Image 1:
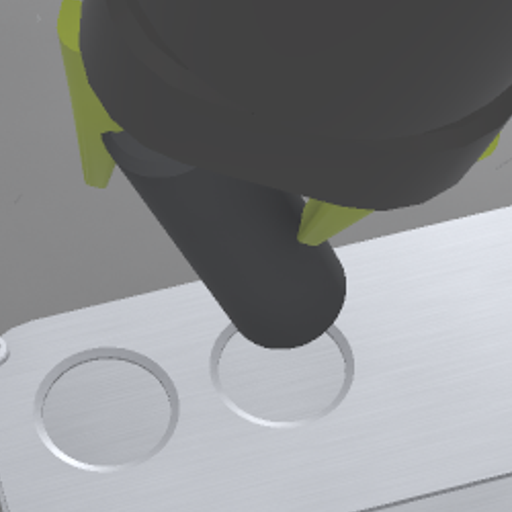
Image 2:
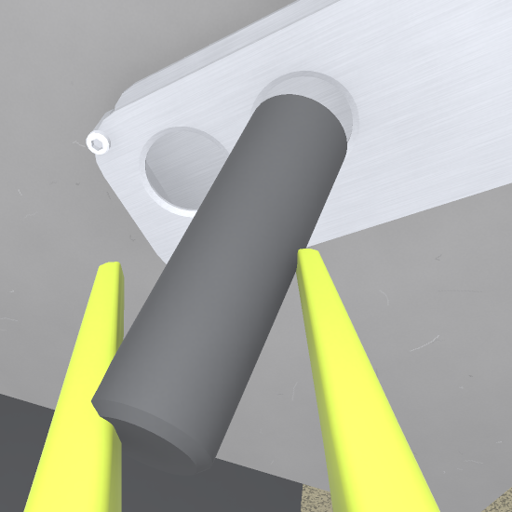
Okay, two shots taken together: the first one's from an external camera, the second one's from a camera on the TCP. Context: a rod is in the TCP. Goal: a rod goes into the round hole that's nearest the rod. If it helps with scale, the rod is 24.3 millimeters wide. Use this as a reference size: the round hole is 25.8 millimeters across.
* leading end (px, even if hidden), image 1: (288, 295)
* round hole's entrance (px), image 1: (281, 365)
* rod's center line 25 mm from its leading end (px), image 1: (256, 246)
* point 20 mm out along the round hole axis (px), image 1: (283, 310)
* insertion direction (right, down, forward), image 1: [0.01, 0.52, 0.86]
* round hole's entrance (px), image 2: (303, 127)
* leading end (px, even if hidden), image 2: (300, 134)
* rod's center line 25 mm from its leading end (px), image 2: (263, 206)
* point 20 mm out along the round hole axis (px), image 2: (297, 163)
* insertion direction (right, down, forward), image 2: [0.17, -0.69, 0.71]
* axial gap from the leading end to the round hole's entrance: 16.5 mm
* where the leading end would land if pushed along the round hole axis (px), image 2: (305, 105)
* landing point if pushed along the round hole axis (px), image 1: (286, 341)

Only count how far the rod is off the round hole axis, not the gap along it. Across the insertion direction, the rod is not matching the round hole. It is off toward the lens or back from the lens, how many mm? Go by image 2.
Toward the lens, 5.8 mm.

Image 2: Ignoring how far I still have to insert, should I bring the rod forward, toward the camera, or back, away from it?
I should bring it back.

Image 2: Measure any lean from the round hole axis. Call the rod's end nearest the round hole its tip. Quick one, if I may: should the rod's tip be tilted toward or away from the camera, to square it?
Away

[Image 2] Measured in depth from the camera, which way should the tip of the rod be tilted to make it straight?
Away from the camera

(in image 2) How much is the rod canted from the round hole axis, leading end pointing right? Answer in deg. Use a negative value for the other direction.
12

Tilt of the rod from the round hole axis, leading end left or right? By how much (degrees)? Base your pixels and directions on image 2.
12° right
